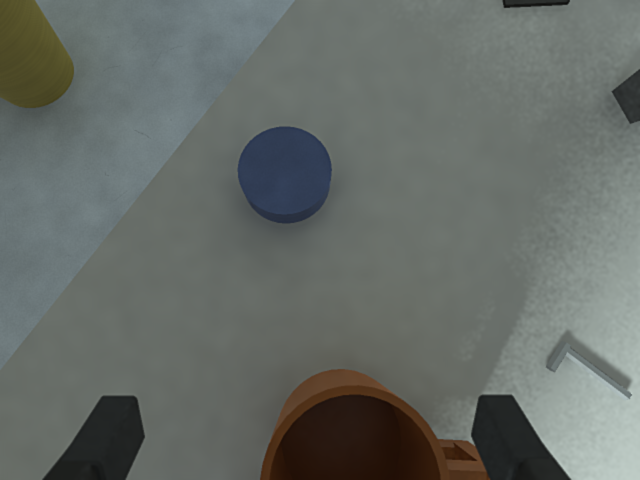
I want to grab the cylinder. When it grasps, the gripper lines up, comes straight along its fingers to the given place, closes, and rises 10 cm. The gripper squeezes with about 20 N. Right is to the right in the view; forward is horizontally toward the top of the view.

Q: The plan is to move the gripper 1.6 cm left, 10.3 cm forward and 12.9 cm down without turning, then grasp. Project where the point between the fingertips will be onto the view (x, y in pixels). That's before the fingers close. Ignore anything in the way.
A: [282, 184]

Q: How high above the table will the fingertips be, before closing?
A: 2.2 cm

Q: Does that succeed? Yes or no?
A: No

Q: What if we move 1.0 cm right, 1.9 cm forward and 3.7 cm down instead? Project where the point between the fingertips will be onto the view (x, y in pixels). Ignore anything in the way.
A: [341, 330]

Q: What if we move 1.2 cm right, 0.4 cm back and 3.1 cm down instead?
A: [349, 409]

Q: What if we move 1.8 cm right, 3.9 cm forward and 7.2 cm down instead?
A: [352, 280]

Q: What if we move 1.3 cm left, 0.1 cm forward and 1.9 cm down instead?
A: [259, 398]

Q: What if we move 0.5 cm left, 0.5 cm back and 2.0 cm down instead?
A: [289, 423]

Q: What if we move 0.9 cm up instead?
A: [309, 424]

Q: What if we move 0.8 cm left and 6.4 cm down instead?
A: [288, 382]
